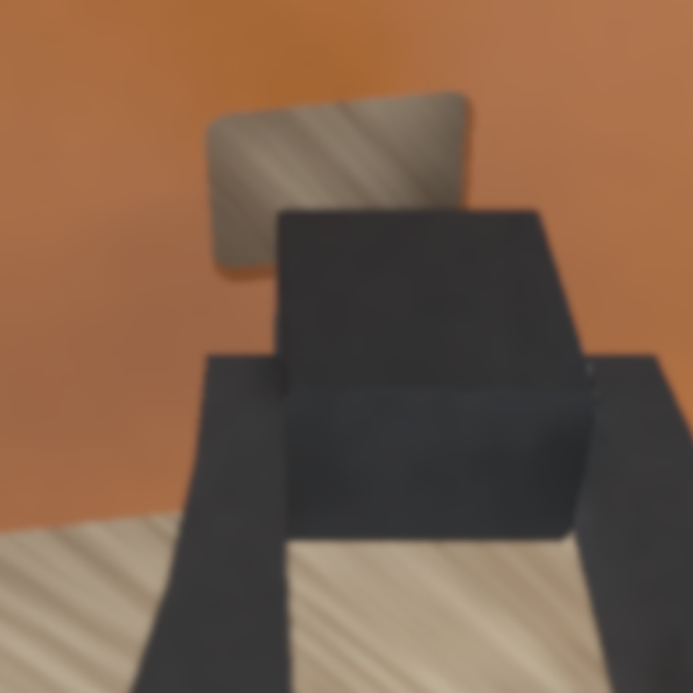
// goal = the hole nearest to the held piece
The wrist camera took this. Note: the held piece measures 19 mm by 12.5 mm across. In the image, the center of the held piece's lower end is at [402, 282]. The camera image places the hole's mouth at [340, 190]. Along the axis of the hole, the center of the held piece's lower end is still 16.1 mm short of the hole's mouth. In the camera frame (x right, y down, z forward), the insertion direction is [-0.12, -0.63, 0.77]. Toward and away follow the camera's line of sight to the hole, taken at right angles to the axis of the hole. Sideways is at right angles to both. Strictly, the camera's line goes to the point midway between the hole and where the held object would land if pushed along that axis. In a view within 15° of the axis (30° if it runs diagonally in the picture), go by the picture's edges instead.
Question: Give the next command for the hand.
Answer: Tilt the held piece's back end 7.4° to the right, pivoting on its leading end. Turn it 2.8° anticlockwise, as seen from its back end. Move the held piece 1.8 mm to the left. Then push it straight in.

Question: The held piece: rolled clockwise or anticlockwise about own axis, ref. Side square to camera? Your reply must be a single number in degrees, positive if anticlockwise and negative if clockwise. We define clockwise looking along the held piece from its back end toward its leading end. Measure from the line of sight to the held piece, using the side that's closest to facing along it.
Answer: -11.9
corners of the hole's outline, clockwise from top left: [202, 116], [475, 88], [465, 257], [214, 285]
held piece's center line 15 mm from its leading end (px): [422, 407]
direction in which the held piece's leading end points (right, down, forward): [0.00, -0.66, 0.75]
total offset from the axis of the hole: 1.8 mm
